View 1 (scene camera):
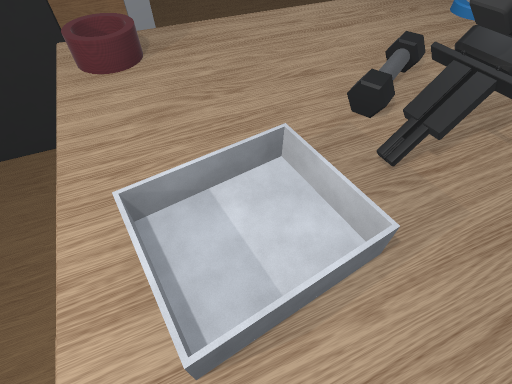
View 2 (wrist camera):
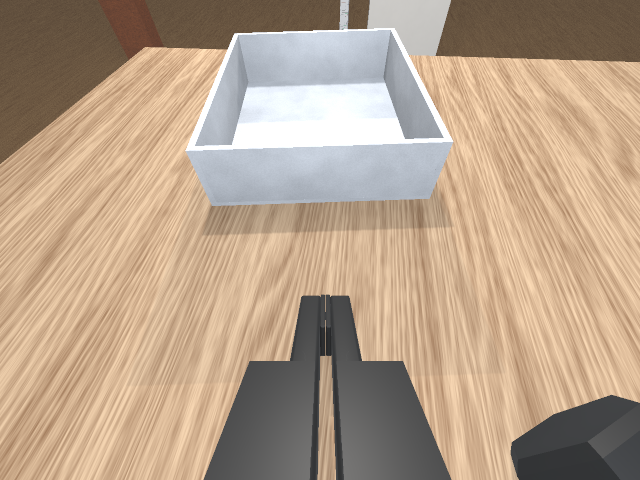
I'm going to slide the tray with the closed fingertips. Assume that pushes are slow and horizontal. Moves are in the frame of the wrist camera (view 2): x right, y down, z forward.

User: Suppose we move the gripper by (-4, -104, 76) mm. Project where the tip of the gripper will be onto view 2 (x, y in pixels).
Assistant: (318, 140)

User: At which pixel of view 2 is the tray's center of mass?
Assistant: (317, 112)

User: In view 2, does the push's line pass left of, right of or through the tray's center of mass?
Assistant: Through it

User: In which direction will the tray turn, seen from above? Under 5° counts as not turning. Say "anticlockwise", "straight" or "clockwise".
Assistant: straight

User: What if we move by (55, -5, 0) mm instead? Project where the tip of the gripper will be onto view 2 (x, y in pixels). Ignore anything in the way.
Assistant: (445, 295)

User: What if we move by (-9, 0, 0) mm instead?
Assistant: (305, 307)
